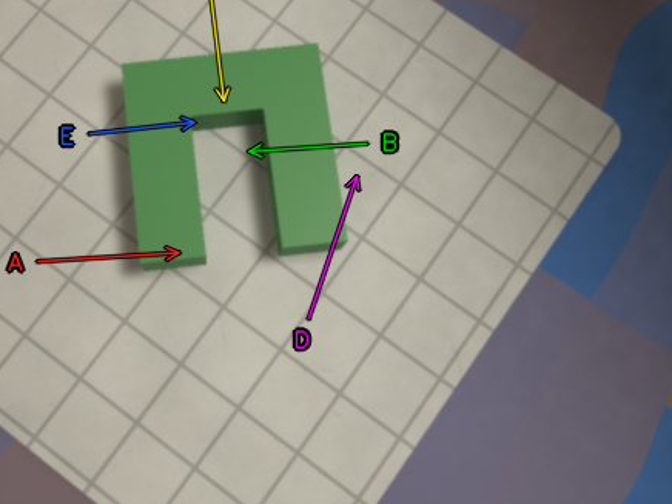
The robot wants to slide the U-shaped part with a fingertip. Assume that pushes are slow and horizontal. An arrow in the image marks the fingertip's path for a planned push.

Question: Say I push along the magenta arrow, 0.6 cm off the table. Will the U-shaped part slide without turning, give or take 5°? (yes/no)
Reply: no

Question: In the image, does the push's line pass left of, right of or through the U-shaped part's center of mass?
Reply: Right of it

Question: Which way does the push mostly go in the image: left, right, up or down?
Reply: up

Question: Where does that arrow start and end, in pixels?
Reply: From (308, 318) to (356, 176)
